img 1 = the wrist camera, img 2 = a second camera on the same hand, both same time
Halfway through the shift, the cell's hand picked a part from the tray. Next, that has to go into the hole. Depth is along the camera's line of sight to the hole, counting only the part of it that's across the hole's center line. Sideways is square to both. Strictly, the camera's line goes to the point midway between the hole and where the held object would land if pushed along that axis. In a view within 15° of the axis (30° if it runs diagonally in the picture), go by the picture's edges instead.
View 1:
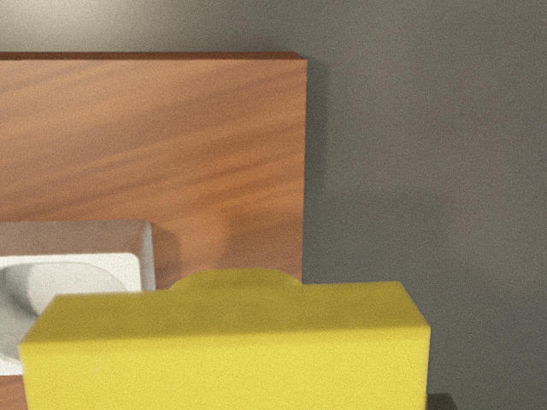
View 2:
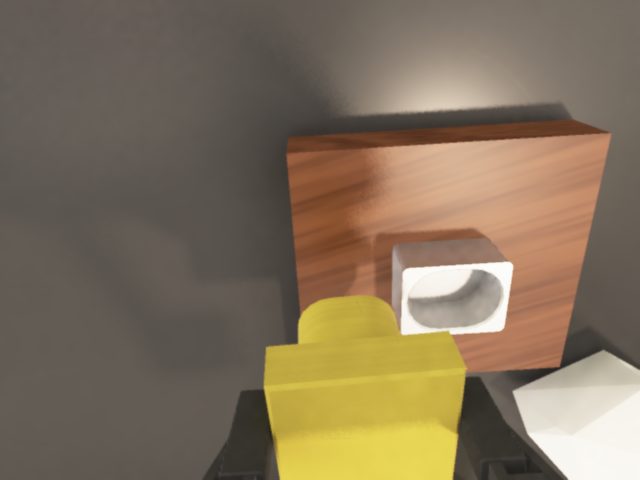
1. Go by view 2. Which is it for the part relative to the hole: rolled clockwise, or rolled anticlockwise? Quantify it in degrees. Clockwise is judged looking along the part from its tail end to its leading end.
Anticlockwise, 1°

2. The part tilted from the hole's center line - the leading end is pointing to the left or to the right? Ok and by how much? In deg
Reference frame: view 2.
0°

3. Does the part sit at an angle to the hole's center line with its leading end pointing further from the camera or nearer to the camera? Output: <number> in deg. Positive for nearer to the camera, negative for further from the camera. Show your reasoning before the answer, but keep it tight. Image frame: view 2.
Leading end at (346, 325)
50 mm back along its center line: (367, 444)
If it were straight, that would be at (362, 436)
The difference has a component of 9.3 px further from the camera
At about 2.69 px/mm, that's 9.3 / 2.69 = 3.5 mm
Its tail end leans asin(3.5 / 50) = 4° that way, so its leading end points nearer to the camera
Final answer: 4

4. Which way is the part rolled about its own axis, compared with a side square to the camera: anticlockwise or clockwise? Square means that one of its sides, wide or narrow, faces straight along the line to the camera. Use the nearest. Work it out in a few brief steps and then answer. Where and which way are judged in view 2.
Across its leading end, its midline runs from (298, 329) to (394, 321)
Square to the camera, that would run from (299, 333) to (394, 317)
So it's rolled about 5° clockwise
Final answer: Clockwise
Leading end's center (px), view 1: (237, 322)
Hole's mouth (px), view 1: (53, 316)
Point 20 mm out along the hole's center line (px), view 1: (23, 370)
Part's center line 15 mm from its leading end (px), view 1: (236, 360)
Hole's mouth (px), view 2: (455, 301)
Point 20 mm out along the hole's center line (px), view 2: (472, 333)
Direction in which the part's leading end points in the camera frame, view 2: [-0.06, -0.49, 0.87]
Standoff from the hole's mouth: 8.6 mm
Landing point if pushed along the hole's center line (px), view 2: (344, 311)
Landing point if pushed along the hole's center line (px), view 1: (236, 303)
